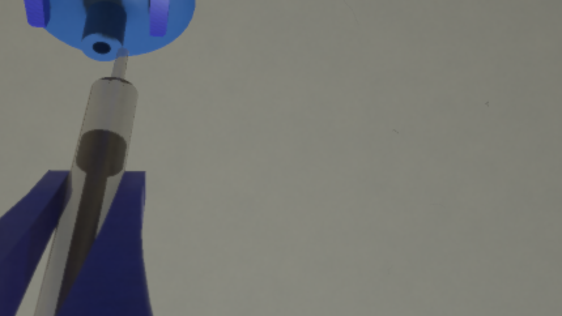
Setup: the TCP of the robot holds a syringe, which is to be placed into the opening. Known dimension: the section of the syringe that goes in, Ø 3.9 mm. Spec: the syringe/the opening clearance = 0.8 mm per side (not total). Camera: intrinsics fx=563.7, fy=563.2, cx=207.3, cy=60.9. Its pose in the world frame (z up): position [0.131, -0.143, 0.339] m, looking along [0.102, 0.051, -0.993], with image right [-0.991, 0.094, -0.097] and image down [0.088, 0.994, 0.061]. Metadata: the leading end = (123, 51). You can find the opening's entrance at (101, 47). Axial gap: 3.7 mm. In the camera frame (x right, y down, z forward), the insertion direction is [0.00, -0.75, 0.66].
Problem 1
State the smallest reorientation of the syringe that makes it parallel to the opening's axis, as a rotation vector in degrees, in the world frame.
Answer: [-3, -1, 1]
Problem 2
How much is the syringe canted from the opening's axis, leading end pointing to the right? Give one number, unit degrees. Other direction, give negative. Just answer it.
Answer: +3.1
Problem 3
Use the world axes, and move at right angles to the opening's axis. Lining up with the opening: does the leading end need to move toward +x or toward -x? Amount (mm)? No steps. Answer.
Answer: +x, 7.2 mm
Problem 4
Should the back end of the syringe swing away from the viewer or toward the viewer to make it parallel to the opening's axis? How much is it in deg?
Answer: away, 2.4 deg
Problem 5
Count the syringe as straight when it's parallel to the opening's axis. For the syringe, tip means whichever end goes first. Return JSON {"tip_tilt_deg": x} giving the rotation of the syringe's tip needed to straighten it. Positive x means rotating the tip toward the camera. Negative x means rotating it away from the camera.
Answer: {"tip_tilt_deg": 2.4}
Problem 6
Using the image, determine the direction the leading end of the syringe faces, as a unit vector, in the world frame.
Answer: [-0.04, -0.67, -0.74]
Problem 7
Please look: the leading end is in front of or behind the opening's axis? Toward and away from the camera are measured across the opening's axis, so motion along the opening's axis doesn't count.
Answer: in front
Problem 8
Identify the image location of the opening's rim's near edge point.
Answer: (102, 41)
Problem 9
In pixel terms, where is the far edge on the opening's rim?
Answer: (100, 53)
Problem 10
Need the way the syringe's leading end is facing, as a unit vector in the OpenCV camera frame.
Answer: [0.04, -0.72, 0.70]
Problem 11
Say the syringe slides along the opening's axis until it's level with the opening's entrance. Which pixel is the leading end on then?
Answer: (124, 42)
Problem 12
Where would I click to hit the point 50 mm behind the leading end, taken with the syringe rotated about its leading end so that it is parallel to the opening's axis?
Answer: (101, 214)
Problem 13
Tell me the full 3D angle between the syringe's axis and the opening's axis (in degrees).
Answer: 3.9 deg
